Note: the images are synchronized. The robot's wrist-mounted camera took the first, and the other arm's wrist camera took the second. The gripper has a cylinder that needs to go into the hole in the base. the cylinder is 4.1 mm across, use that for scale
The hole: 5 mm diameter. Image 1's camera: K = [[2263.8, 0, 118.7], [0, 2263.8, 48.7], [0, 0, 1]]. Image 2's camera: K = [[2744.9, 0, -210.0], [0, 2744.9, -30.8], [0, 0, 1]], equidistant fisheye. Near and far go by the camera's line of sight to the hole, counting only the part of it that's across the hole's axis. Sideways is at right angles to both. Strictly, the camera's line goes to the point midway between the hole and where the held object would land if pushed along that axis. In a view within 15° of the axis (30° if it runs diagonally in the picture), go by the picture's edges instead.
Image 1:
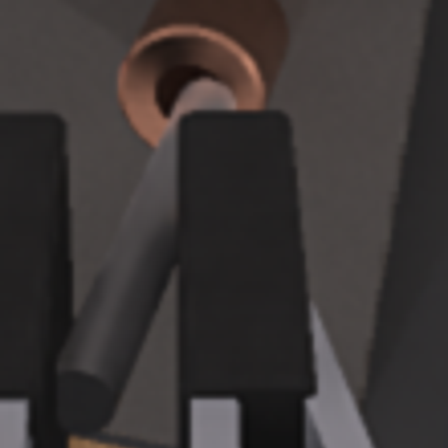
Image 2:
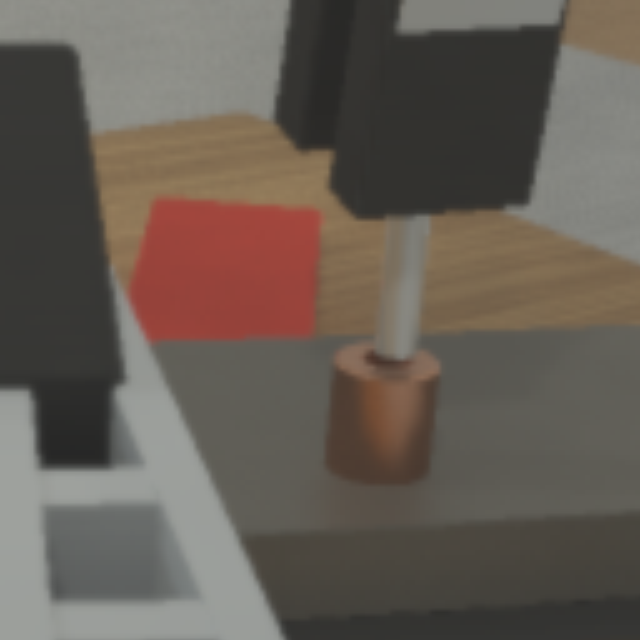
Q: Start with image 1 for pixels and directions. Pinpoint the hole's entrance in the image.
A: x=189, y=97
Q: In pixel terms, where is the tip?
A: x=207, y=106
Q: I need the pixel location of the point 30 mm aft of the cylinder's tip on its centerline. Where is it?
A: x=107, y=337
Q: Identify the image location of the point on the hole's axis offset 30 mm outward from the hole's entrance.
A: x=86, y=323
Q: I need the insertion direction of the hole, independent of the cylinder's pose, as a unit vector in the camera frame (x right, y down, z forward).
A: [0.22, -0.41, 0.88]
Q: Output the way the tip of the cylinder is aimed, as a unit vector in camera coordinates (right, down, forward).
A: [0.22, -0.41, 0.88]
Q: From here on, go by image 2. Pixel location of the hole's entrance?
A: x=387, y=359
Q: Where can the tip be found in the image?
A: x=395, y=351
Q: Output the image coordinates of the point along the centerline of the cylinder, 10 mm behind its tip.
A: x=405, y=251
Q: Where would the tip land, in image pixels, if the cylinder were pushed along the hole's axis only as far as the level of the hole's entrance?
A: x=394, y=364
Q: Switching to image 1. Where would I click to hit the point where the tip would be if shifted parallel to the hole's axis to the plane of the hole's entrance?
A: x=211, y=98
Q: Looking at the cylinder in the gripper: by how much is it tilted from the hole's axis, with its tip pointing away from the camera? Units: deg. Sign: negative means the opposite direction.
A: 0
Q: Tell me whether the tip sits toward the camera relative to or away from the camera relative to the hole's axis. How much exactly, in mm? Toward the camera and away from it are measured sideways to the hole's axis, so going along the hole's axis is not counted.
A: toward, 0.6 mm
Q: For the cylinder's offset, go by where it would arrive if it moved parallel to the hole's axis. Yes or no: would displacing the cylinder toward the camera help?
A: No
